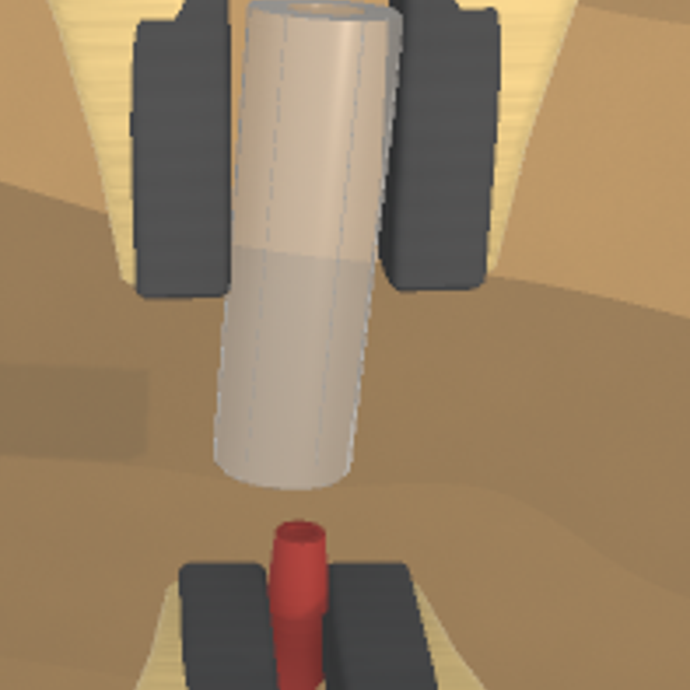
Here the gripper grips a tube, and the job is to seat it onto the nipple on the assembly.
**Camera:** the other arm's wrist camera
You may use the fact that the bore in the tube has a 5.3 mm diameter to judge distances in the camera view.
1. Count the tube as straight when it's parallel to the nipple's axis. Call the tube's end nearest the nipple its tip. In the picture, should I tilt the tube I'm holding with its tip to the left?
No

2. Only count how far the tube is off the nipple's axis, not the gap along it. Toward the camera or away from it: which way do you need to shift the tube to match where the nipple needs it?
Toward

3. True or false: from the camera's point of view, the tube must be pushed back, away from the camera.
False

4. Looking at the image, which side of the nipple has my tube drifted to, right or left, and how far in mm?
Left, 2 mm
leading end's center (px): [281, 463]
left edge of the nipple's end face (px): [275, 530]
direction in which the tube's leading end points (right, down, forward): [-0.05, 0.88, 0.46]
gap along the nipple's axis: 4 mm
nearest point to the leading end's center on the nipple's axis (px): [303, 482]
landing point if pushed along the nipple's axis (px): [278, 512]
